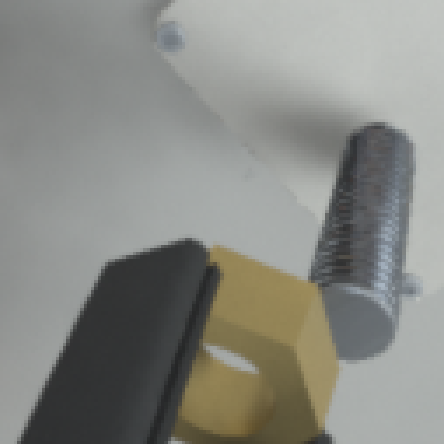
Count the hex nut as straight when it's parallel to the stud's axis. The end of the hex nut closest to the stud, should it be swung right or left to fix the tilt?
It should be swung left.

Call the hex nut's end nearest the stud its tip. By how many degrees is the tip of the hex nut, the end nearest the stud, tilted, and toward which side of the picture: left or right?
4° to the right

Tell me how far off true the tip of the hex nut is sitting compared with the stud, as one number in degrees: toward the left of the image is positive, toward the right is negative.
-4°

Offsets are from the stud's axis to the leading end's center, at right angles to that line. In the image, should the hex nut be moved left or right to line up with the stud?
Right

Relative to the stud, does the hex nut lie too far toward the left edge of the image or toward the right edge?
It lies too far toward the left edge.

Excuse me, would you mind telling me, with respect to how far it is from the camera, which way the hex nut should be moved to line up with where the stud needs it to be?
Farther from the camera

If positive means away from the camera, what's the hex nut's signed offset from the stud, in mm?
-2 mm
